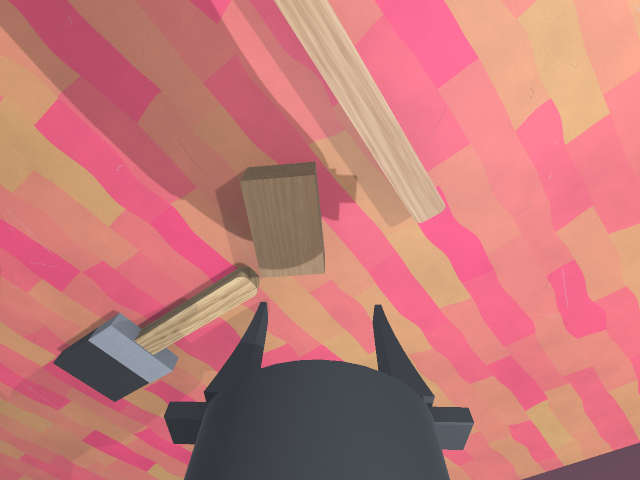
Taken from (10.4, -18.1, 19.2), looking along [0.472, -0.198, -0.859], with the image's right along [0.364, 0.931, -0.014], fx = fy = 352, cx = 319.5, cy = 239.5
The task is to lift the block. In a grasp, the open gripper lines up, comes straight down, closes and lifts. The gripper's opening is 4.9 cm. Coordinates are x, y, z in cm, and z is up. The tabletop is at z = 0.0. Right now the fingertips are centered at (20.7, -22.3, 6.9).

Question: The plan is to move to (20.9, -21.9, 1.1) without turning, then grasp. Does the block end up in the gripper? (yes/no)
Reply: no
